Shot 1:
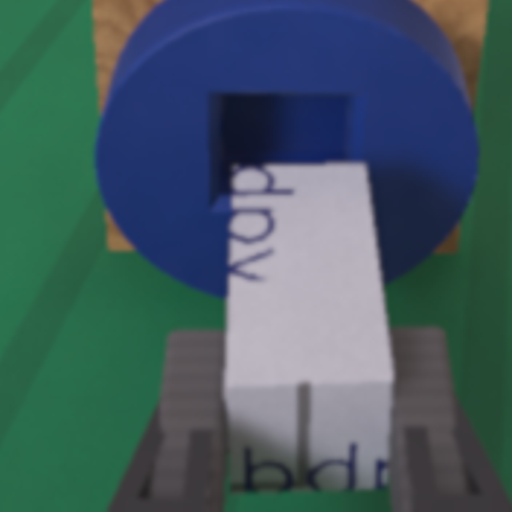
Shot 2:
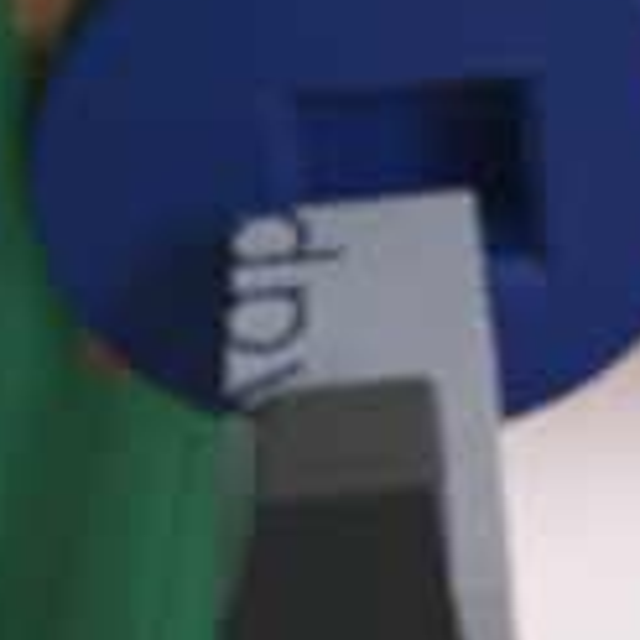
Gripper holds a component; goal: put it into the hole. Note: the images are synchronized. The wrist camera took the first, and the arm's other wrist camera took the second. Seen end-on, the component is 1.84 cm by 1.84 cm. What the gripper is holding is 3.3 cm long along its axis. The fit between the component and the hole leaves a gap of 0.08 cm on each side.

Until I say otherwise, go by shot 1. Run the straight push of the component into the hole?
Not yet. Move the component 2.0 mm left and 3.8 mm to the near side. Then push it straight in.
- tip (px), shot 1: [299, 214]
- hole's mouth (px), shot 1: [285, 154]
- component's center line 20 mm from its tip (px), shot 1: [304, 337]
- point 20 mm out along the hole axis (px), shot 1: [284, 262]
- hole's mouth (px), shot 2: [409, 192]
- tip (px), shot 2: [369, 289]
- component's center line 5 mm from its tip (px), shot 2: [370, 339]
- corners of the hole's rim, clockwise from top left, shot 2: [278, 108], [519, 86], [534, 272], [305, 292]
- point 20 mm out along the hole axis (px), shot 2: [418, 385]
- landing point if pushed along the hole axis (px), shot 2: [368, 215]
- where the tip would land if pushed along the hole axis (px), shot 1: [298, 173]
